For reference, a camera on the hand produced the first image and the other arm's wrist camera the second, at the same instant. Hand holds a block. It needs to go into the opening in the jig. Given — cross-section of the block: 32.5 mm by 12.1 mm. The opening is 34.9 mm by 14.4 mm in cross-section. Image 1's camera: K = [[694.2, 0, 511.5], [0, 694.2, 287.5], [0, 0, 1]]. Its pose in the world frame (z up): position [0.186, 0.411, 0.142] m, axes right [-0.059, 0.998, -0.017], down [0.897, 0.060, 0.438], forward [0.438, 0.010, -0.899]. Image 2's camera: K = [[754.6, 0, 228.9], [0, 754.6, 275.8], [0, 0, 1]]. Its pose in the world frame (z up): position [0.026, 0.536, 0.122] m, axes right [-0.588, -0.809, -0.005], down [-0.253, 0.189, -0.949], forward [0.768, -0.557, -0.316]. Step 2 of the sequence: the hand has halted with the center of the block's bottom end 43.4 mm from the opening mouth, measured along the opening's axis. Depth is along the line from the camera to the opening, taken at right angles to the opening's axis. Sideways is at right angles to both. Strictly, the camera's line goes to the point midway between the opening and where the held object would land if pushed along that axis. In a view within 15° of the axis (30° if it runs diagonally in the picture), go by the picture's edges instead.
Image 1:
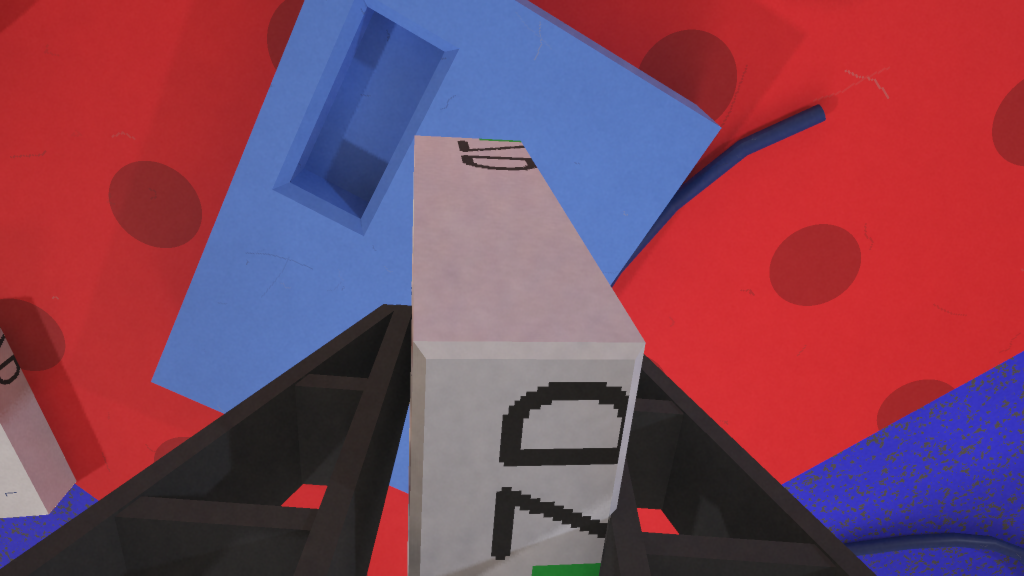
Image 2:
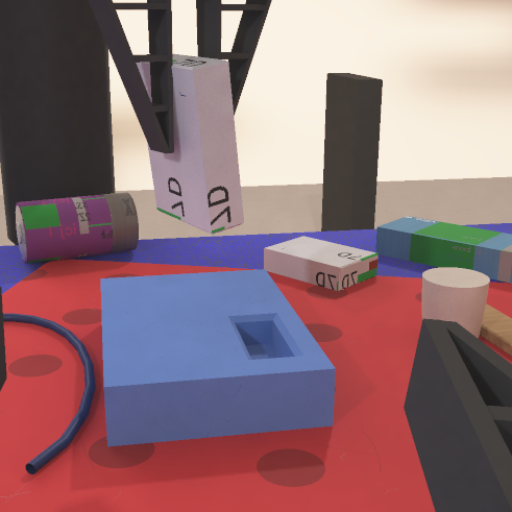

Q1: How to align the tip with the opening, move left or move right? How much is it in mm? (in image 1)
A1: 22.2 mm left

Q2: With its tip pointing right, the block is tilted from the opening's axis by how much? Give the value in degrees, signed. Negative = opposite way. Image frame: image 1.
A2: -6

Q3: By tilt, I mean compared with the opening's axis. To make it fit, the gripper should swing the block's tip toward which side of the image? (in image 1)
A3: Right

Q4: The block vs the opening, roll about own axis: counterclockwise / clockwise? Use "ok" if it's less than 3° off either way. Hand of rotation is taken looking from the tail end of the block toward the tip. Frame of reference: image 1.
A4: Counterclockwise

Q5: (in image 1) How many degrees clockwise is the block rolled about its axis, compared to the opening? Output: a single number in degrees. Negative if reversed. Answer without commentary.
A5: -25

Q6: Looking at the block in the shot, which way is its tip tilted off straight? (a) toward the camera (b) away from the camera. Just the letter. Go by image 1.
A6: b

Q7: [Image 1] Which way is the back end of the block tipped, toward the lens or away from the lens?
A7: Toward the lens
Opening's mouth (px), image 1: [361, 122]
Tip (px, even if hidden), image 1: [461, 268]
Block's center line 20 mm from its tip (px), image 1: [473, 347]
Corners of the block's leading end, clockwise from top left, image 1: [420, 140], [513, 144], [496, 376], [414, 376]
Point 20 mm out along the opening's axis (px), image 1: [333, 152]
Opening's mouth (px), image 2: [263, 334]
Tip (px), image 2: [199, 217]
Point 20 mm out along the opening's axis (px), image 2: [264, 279]
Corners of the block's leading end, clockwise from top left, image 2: [160, 211], [187, 202], [241, 224], [212, 234]
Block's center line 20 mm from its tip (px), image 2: [191, 156]
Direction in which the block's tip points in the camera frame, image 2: [0.10, 0.90, 0.42]
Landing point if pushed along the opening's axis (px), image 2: [201, 342]
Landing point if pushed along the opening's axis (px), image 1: [481, 168]

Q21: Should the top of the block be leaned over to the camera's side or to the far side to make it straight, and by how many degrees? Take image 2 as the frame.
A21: To the far side, 6 degrees.

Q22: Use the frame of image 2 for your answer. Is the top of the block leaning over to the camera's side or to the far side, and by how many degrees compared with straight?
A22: To the camera's side, 6 degrees.
